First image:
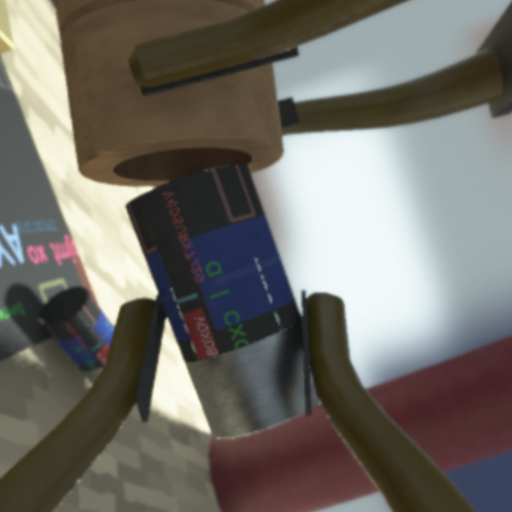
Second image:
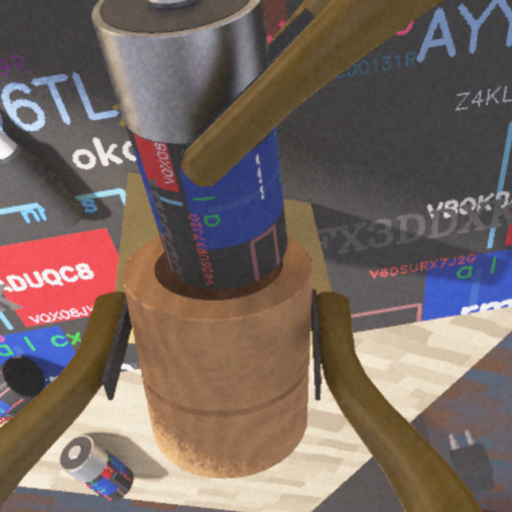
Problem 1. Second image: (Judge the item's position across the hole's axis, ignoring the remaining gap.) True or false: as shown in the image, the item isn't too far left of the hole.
True
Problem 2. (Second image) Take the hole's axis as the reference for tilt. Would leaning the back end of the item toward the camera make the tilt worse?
Yes
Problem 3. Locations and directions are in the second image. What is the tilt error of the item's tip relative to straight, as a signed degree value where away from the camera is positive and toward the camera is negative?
+12°
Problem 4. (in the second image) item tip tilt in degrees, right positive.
6
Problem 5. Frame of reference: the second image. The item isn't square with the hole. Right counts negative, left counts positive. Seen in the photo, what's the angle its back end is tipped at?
6°
